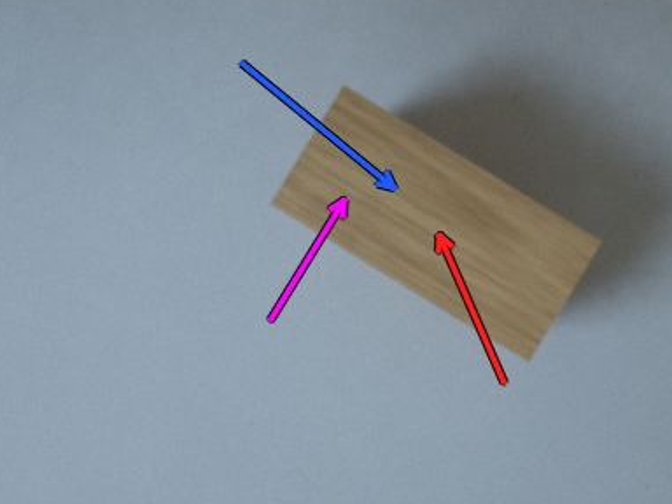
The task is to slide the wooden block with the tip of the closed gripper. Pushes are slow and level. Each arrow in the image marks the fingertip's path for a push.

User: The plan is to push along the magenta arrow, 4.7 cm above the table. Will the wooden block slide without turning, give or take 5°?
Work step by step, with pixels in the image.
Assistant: The push goes from (270, 319) to (344, 200).
In the image, it goes mostly up.
The center of mass is at (435, 226).
The push's line passes left of the center of mass.
Pushing up, left of the center of mass, turns it clockwise.
Answer: No.
